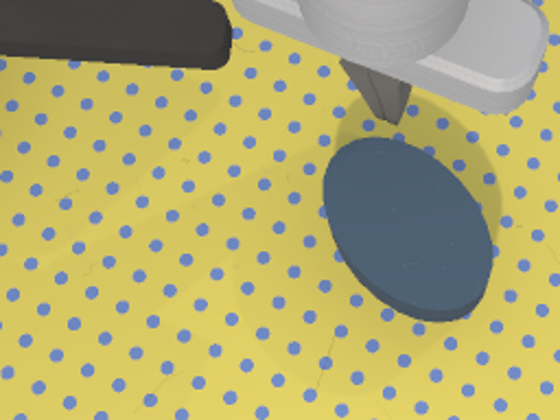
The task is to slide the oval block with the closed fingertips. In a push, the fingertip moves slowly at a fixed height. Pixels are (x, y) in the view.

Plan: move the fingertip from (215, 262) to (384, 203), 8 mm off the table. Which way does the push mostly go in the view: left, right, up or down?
right

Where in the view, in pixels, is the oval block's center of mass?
(407, 230)

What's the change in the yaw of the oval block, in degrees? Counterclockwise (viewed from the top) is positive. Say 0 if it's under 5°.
-29
